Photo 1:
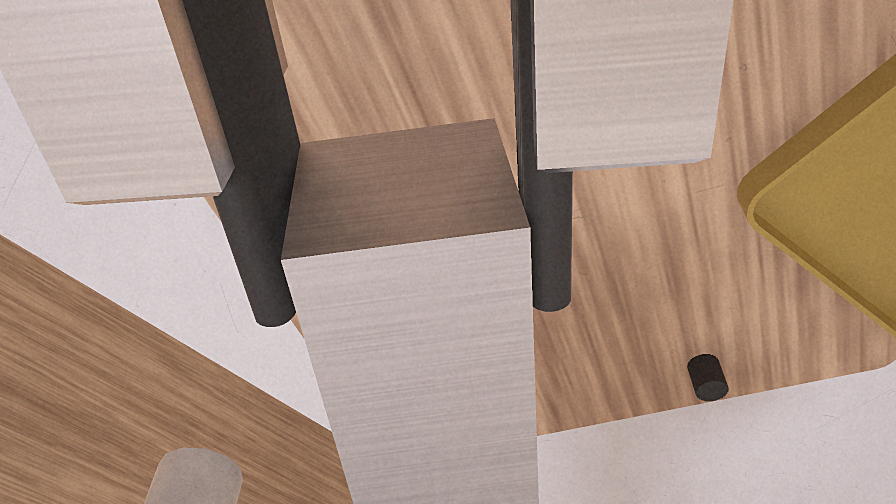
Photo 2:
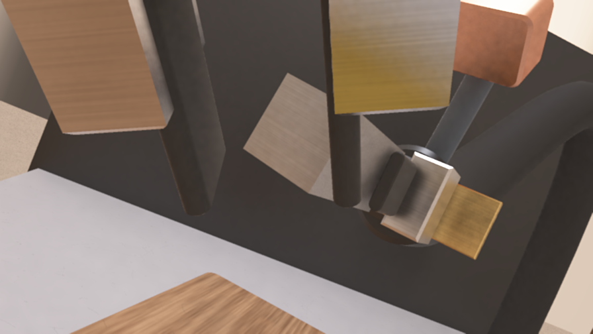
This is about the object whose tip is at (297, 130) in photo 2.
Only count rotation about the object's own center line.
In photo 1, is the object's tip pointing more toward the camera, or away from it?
Away

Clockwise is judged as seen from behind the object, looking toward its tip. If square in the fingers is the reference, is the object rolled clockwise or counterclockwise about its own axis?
Counterclockwise
